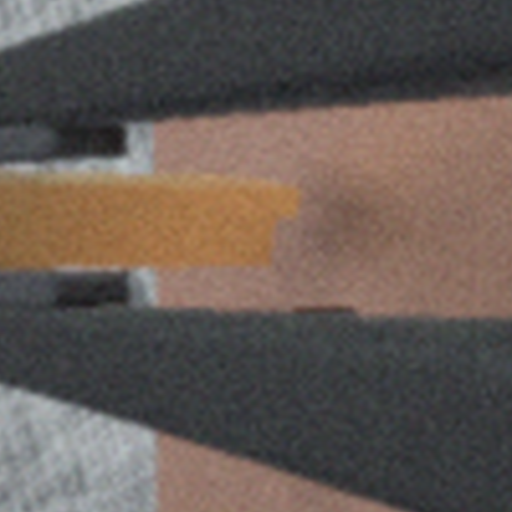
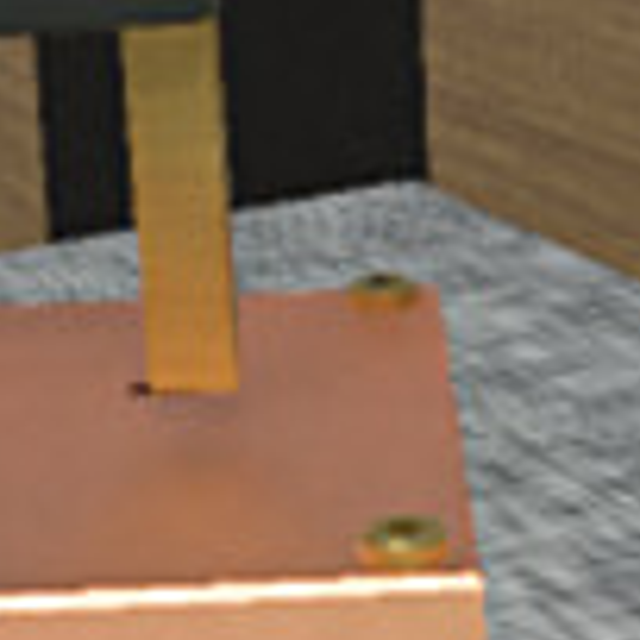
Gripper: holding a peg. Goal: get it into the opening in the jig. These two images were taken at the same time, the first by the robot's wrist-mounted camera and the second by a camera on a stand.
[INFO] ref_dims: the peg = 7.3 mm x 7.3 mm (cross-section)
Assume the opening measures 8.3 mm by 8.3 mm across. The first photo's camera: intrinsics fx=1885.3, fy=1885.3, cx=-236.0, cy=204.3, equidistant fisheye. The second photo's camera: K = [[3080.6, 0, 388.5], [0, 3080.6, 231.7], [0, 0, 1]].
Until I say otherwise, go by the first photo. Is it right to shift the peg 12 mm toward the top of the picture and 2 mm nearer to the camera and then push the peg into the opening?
Not yet. That move goes the wrong way. Roll the peg 11° anticlockwise, as seen from its tail end. Shift the peg 12 mm toward the bottom of the picture and 2 mm nearer to the camera. Then push it straight in.
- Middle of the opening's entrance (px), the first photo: (322, 353)
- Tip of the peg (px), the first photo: (267, 223)
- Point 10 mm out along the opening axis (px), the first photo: (239, 359)
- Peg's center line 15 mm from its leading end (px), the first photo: (136, 222)
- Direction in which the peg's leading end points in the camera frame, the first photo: [0.88, 0.01, 0.47]
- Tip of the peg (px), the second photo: (202, 377)
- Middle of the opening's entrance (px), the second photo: (177, 379)
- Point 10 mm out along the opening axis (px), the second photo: (170, 270)
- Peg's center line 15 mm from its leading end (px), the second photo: (189, 205)
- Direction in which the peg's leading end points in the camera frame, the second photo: [0.05, 0.96, 0.28]
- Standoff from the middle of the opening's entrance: 4 mm
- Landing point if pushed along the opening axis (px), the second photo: (205, 422)
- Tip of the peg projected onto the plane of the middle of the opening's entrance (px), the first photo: (299, 222)
